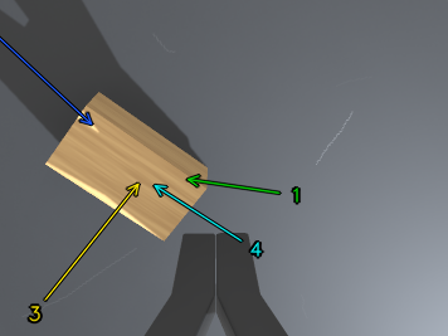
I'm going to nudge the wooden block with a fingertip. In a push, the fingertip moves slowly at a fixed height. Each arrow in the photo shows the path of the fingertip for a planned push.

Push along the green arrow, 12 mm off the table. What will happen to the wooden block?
It slides along with almost no turn.
